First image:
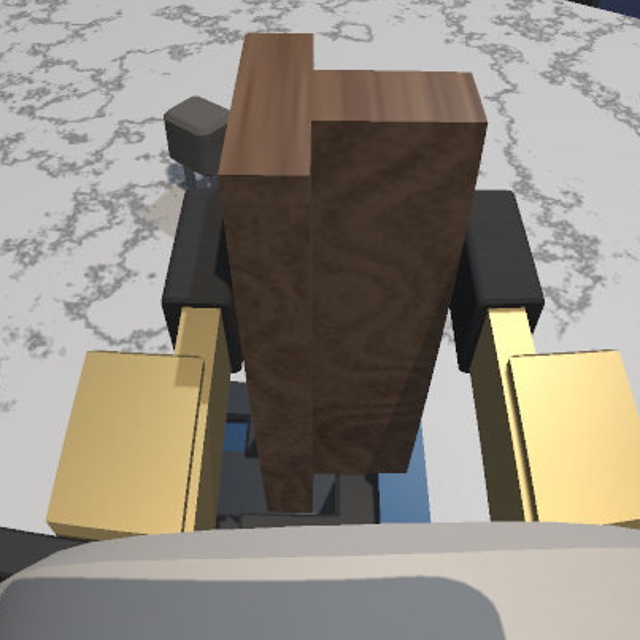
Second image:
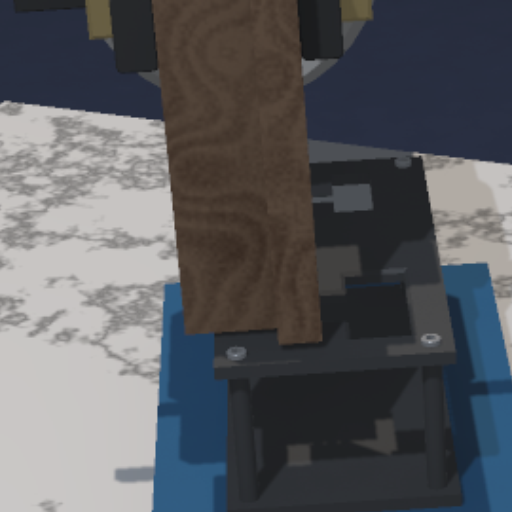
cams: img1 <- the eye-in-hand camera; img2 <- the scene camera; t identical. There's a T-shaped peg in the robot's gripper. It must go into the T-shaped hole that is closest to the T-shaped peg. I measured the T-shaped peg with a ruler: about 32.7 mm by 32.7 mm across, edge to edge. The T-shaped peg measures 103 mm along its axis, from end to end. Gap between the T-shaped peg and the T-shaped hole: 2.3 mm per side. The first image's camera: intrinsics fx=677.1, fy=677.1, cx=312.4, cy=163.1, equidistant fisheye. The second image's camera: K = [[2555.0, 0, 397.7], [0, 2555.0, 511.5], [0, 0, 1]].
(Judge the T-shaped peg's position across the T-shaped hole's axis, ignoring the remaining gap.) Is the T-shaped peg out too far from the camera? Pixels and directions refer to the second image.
No
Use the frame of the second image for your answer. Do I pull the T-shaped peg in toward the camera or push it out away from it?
Push it out away from the camera, 8 mm.
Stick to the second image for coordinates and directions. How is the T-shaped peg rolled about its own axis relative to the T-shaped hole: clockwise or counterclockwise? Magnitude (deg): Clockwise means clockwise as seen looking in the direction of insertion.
0°
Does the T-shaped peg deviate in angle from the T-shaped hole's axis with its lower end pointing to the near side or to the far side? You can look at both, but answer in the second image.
Near side
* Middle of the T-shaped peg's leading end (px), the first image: (338, 452)
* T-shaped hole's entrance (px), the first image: (256, 481)
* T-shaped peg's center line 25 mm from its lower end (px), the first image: (341, 401)
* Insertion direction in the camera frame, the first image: [0.01, 0.81, 0.59]
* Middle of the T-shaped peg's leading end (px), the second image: (253, 320)
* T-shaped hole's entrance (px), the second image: (332, 305)
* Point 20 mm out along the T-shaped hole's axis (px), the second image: (327, 230)
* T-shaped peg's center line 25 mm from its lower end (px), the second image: (244, 223)
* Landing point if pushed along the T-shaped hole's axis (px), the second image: (253, 324)
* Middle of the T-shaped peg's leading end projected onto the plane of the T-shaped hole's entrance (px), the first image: (338, 454)
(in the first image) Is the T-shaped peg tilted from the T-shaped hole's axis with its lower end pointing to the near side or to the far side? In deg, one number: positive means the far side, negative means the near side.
+4
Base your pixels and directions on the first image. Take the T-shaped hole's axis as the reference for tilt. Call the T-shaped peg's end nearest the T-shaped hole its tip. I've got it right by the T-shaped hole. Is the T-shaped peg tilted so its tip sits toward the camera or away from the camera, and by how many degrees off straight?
Tip away from the camera, 4°
